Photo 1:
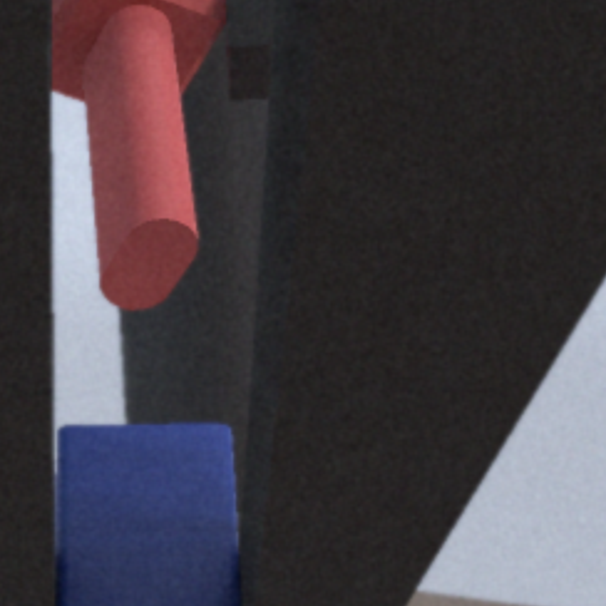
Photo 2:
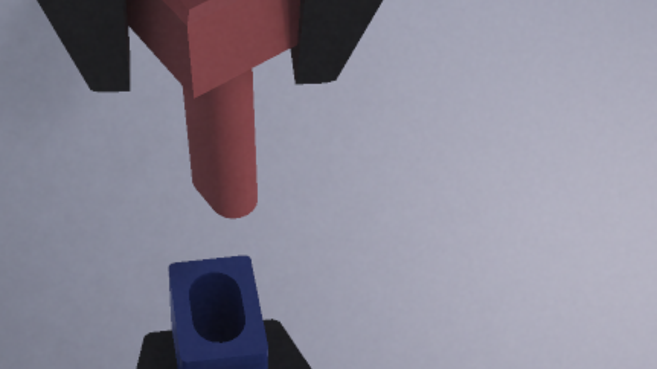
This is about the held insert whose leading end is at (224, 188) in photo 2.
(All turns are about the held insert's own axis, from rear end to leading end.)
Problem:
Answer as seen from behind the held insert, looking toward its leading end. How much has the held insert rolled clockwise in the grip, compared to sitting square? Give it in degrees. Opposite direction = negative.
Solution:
-30
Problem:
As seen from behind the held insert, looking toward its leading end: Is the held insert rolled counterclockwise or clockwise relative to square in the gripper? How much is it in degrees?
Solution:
counterclockwise, 30°
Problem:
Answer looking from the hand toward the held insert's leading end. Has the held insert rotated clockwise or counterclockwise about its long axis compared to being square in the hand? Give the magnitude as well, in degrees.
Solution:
counterclockwise, 30°
